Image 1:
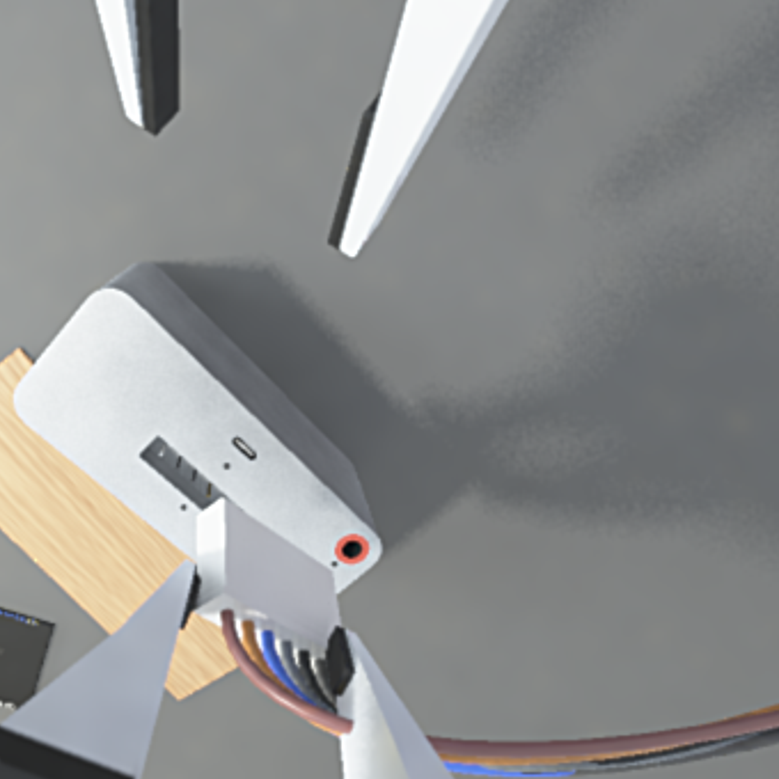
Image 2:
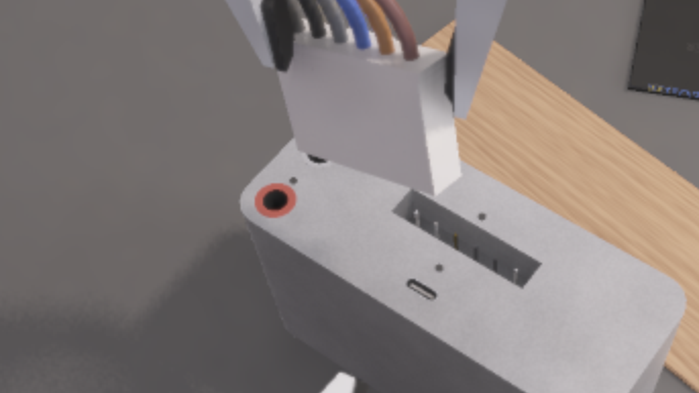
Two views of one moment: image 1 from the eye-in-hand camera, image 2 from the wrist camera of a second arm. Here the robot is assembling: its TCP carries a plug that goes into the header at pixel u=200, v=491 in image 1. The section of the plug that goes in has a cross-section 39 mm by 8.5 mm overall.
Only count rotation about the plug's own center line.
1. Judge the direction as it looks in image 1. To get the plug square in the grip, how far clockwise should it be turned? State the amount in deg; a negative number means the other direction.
-25

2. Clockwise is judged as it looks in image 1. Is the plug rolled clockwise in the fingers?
yes
